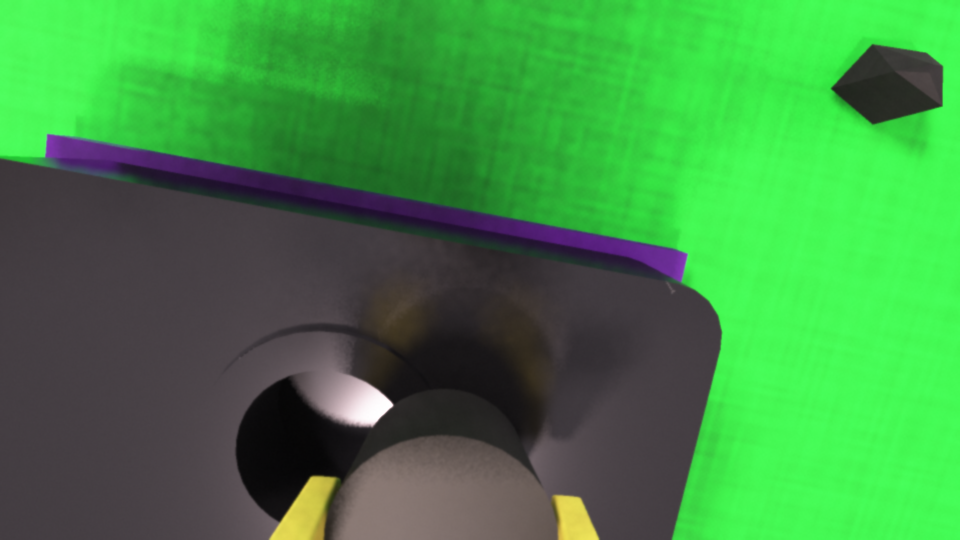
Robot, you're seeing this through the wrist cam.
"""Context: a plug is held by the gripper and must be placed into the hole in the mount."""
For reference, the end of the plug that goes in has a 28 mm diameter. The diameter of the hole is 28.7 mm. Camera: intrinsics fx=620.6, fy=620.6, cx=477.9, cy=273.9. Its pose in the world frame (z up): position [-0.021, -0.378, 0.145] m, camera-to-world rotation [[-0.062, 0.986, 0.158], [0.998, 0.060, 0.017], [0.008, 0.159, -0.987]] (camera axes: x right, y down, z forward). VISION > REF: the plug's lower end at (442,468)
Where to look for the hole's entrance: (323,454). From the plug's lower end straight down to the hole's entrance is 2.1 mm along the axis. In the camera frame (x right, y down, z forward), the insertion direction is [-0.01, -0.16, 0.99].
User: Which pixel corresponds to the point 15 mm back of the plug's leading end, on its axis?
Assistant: (442,517)
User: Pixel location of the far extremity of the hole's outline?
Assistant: (300,531)
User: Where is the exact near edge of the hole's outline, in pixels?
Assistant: (347,374)
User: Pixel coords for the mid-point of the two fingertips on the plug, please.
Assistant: (444,509)
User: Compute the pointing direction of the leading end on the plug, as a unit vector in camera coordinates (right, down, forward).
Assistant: [-0.05, -0.14, 0.99]
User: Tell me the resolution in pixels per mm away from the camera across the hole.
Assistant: 5.7
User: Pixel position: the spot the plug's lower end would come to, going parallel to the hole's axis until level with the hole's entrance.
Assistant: (443,461)
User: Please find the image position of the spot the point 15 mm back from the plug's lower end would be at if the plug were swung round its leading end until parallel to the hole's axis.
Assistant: (437,519)
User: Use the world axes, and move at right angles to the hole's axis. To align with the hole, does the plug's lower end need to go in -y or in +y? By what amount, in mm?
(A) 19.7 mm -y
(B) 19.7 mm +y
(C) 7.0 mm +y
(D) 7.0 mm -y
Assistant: A
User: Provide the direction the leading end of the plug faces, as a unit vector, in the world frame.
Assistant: [0.02, -0.04, -1.00]
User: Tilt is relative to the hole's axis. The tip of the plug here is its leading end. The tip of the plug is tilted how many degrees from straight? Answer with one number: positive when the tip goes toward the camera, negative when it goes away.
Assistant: -2°
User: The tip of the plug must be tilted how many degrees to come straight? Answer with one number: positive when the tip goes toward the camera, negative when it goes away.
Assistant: +2°
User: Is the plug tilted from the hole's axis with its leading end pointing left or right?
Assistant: left
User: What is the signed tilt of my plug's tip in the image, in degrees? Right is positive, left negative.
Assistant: -2°
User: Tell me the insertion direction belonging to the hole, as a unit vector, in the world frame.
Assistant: [0.00, 0.00, -1.00]
